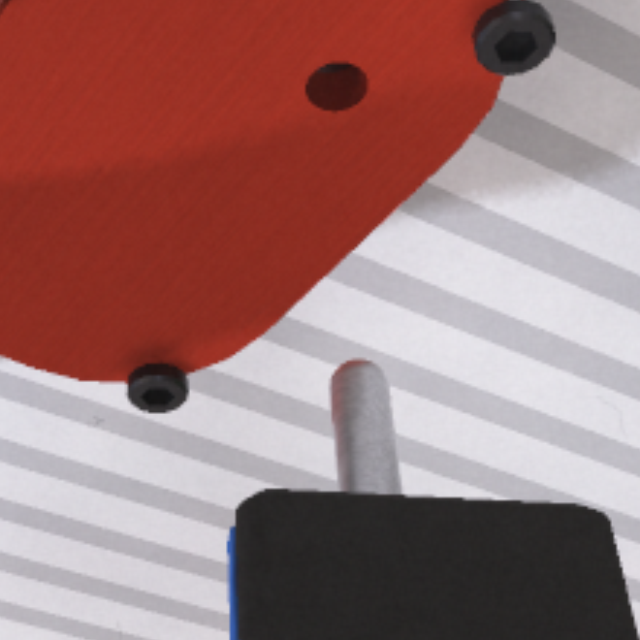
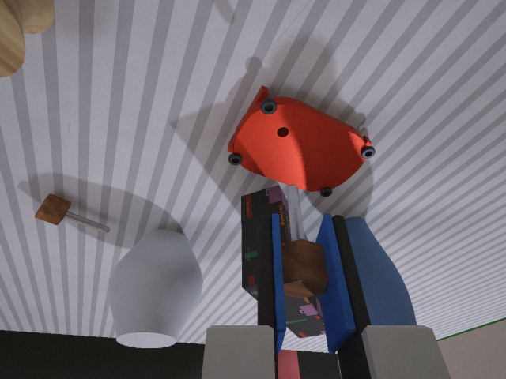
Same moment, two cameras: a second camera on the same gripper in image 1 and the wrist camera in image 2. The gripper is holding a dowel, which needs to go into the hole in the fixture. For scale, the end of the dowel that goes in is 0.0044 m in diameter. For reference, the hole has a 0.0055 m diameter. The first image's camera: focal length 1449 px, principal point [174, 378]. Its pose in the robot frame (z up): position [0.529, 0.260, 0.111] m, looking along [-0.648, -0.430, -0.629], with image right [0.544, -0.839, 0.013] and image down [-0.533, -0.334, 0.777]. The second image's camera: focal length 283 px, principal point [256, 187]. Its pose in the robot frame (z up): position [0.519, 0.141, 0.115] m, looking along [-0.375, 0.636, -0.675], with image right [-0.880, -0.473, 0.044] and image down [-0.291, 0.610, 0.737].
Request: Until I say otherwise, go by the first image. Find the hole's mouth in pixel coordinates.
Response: [336, 87]
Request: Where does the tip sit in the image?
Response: [356, 366]
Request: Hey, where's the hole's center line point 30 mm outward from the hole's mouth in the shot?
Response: [370, 347]
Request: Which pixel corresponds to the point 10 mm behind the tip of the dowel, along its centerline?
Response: [368, 473]
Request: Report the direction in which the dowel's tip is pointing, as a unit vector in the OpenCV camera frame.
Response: [0.00, -0.75, 0.66]
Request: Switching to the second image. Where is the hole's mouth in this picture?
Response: [282, 132]
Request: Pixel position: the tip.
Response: [291, 185]
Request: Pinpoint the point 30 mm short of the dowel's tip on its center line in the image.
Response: [300, 257]
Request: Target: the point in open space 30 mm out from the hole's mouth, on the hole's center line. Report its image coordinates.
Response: [291, 179]
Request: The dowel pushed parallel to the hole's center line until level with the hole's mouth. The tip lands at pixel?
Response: [282, 134]
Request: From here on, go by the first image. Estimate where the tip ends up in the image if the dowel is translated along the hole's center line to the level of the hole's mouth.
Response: [323, 86]
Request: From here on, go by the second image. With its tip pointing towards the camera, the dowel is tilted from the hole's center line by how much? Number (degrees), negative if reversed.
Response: 0
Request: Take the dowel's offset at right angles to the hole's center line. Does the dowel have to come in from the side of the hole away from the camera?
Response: Yes
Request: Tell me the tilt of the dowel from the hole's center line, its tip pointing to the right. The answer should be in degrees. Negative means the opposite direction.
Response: 3
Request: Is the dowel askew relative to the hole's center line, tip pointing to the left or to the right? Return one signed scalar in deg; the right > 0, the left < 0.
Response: 3
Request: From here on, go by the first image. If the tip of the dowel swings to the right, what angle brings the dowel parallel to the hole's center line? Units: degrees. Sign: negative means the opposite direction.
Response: 0
